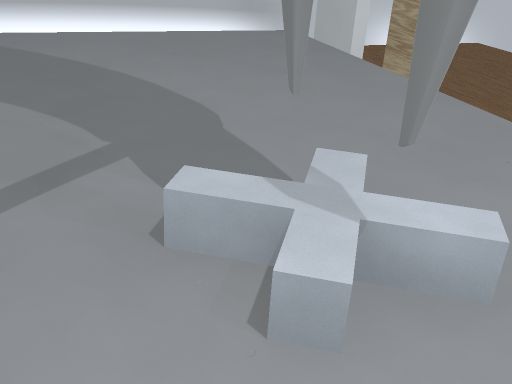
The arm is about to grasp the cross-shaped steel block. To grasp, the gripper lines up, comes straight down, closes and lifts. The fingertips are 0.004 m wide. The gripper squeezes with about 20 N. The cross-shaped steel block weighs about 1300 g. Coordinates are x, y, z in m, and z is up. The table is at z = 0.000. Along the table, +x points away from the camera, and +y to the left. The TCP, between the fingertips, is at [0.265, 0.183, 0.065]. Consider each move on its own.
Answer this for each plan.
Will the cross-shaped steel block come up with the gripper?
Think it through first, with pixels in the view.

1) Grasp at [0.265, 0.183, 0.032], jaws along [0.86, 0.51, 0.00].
Open fingertips: [290, 165] and [385, 228]
Their height above the table: 0.032 m
Way in: clear.
Between the pads: nothing. They close 0.003 m short of it.
Answer: No.

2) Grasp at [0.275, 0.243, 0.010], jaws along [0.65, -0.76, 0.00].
Open fingertips: [124, 240] and [243, 201]
Their height above the table: 0.010 m
Way in: clear.
The fingers overlap it by 0.018 m from their tips.
They meet a corner or a slope.
That's too steep for friction to hold.
Answer: No.
